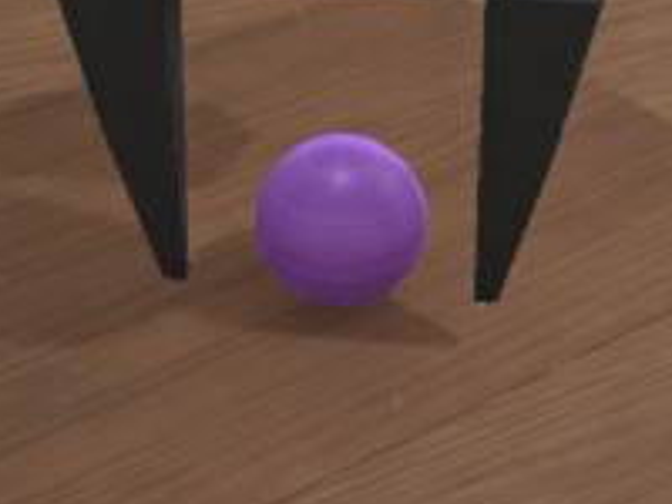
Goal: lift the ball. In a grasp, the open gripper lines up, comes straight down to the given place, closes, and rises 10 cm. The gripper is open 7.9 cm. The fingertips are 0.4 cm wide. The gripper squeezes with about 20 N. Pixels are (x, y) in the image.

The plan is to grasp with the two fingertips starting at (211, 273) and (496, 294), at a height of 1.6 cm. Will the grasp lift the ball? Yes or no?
No
